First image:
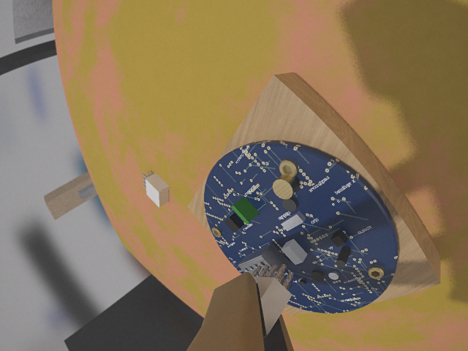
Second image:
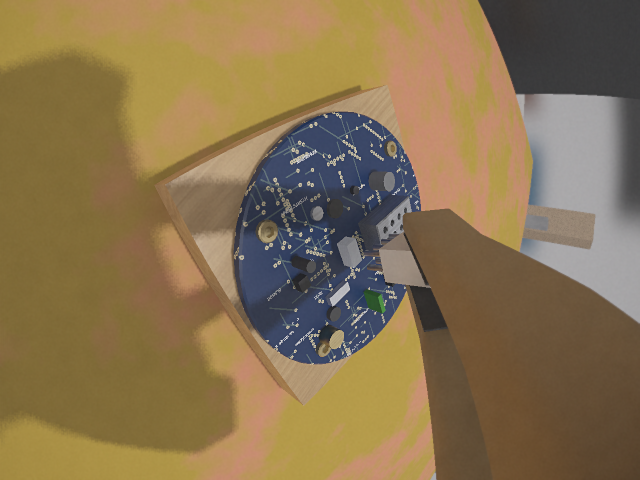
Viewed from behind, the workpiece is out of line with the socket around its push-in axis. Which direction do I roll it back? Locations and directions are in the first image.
Counterclockwise

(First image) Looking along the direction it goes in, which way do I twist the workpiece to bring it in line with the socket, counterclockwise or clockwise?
Twist it 11.3° counterclockwise.

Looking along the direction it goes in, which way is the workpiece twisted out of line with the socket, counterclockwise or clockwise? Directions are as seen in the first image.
It's twisted 11.3° clockwise out of line.

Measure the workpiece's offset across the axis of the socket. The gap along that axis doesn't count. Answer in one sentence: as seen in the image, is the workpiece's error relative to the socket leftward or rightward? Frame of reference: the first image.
Its error is rightward.

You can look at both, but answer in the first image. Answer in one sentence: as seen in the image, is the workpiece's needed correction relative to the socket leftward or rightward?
Its needed correction is leftward.

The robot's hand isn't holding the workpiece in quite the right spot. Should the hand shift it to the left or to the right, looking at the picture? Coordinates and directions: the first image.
It should shift it to the left.

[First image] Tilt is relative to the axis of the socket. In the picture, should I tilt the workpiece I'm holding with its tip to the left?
No

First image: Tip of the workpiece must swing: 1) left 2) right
2

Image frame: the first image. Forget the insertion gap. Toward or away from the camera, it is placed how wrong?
Too much toward the camera

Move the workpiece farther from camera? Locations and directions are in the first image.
Yes

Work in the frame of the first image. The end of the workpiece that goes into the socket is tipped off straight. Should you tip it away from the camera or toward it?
away

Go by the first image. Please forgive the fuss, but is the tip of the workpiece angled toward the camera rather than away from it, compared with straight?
Yes

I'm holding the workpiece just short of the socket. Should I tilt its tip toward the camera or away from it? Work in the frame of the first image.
Away from the camera.
